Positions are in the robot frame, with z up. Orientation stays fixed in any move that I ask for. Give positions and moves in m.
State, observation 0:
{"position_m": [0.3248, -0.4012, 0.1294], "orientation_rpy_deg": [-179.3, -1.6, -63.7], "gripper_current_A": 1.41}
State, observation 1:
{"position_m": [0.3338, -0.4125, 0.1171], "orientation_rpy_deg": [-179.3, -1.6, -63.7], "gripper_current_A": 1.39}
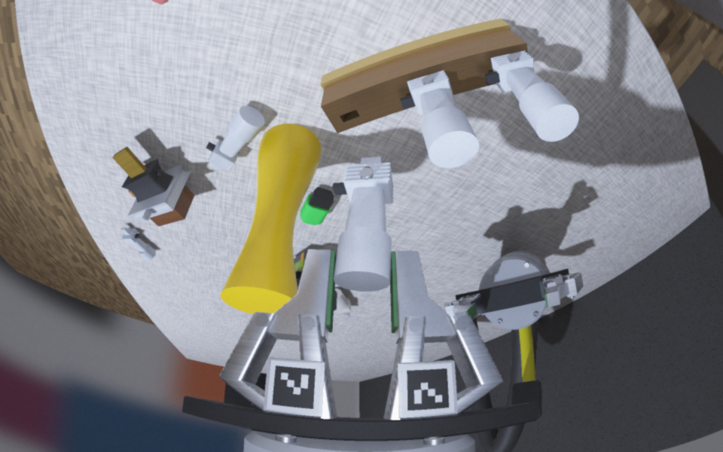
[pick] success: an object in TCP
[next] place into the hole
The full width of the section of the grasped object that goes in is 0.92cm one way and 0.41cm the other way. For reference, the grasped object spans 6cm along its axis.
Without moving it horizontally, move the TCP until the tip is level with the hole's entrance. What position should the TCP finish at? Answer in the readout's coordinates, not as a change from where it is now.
[0.3338, -0.4125, 0.0872]
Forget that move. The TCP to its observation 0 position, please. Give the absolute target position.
[0.3248, -0.4012, 0.1294]
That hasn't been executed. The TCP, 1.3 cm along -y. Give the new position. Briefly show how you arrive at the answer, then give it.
Now at [0.3338, -0.4125, 0.1171]
Move by [0.0000, -0.0130, 0.0000]
x: 0.3338 + 0.0000 = 0.3338
y: -0.4125 - 0.0130 = -0.4255
z: 0.1171 + 0.0000 = 0.1171
Answer: [0.3338, -0.4255, 0.1171]
